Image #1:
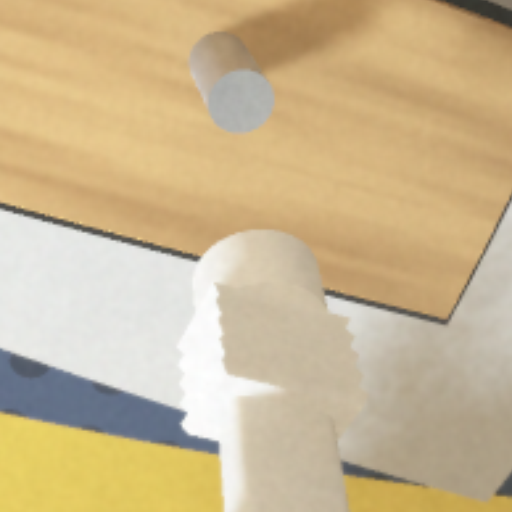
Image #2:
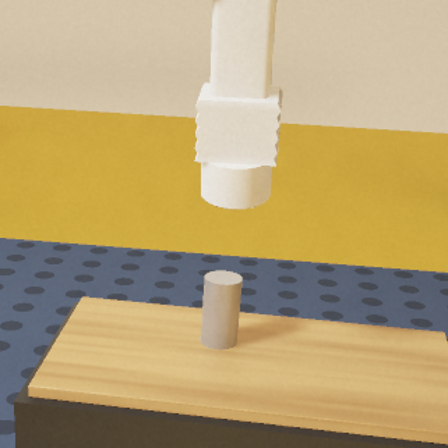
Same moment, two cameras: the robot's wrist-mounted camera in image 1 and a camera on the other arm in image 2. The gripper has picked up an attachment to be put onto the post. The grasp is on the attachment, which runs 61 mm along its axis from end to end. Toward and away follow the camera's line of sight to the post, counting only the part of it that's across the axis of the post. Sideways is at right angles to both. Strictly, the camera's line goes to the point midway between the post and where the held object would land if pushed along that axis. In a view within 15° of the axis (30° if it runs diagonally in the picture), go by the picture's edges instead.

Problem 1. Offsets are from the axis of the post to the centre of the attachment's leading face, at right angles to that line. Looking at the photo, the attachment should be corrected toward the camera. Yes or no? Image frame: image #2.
No
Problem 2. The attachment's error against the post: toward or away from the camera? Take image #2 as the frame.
Toward
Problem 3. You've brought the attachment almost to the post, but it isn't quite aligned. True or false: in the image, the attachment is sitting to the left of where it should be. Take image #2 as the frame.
False
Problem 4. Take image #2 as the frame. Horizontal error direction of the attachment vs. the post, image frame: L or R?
R
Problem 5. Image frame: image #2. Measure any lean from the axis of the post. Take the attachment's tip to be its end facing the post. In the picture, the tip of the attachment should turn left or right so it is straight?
left
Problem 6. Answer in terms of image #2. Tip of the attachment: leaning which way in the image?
Right
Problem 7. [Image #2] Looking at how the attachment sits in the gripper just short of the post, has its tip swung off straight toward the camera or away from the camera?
Its tip has swung 11° away from the camera.
